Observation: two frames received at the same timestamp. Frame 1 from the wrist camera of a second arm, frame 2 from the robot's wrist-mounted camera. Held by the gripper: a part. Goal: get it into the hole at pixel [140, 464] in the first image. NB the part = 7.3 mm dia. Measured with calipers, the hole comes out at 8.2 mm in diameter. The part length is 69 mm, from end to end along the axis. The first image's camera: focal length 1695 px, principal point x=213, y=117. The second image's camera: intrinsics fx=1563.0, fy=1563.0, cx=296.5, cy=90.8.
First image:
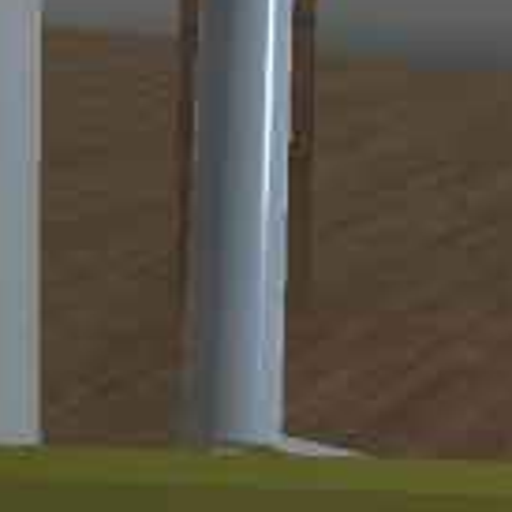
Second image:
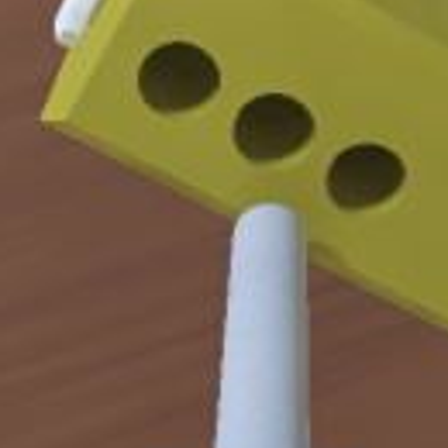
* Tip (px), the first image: x=230, y=445
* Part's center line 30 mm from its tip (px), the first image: x=244, y=54
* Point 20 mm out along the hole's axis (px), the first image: x=154, y=177
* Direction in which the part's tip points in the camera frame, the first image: [-0.04, 0.96, -0.27]
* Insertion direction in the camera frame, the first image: [-0.04, 0.96, -0.27]
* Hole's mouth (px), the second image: x=366, y=181
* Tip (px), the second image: x=269, y=237
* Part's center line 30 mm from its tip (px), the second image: x=264, y=398
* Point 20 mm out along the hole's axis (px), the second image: x=376, y=273
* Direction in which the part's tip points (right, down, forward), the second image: [0.00, -0.35, 0.94]
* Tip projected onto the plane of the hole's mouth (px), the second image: x=270, y=227
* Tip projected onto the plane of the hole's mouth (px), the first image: x=229, y=476
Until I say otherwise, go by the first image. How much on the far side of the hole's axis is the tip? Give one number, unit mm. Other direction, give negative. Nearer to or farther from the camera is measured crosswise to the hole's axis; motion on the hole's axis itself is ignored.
9
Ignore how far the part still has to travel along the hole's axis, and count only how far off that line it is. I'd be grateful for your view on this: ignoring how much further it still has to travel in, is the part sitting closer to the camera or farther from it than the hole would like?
farther
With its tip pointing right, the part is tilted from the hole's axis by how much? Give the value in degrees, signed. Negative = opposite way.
0
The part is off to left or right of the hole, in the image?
Right
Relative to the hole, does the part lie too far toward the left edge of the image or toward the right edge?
It lies too far toward the right edge.
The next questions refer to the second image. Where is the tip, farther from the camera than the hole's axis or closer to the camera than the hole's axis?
Farther
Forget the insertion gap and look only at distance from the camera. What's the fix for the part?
Move it toward the camera.
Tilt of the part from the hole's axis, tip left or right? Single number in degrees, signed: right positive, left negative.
0
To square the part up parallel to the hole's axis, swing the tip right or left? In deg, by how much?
0°
